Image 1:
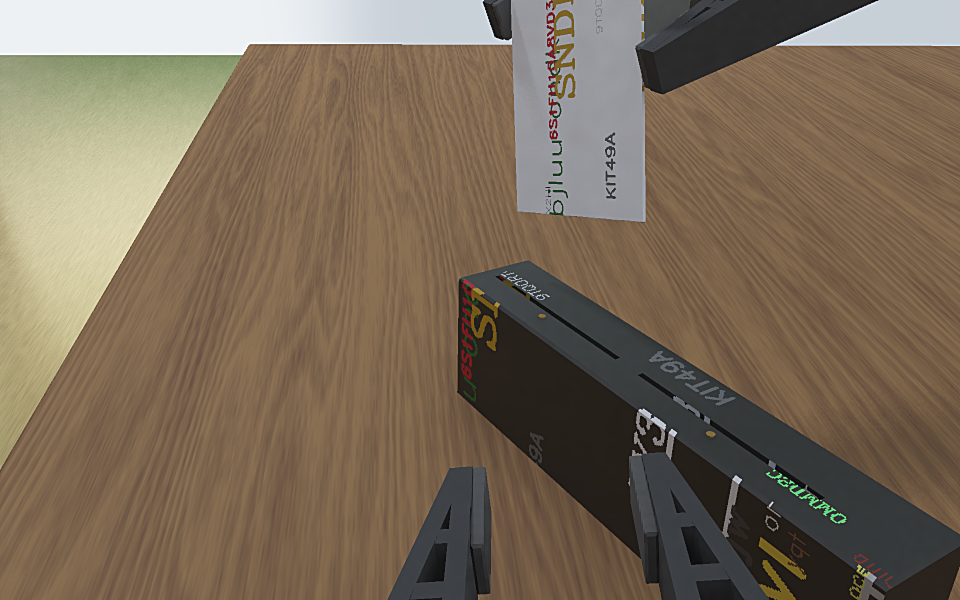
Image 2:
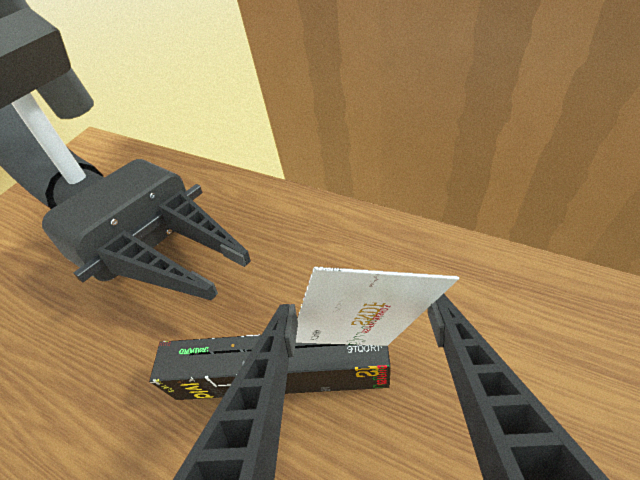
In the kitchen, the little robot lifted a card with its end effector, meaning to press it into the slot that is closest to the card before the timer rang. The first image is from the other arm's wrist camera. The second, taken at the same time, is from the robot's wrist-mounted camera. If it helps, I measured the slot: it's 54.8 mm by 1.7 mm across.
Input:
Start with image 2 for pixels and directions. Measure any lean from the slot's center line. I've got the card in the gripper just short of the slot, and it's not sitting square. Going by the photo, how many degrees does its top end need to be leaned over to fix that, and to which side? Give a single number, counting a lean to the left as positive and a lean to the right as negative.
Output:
15°
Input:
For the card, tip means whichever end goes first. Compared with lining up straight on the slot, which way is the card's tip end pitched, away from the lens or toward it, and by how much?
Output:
Away from the lens, 9°
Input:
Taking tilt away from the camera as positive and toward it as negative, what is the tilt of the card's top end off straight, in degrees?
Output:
-9°
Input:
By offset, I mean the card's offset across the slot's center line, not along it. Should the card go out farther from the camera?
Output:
Yes
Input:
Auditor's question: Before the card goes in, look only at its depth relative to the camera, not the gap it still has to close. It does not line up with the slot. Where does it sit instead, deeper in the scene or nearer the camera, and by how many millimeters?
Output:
Nearer the camera, 11 mm
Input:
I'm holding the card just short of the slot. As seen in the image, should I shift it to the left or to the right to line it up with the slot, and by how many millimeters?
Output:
To the left, 3 mm
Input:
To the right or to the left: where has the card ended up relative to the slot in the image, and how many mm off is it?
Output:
To the right, 3 mm
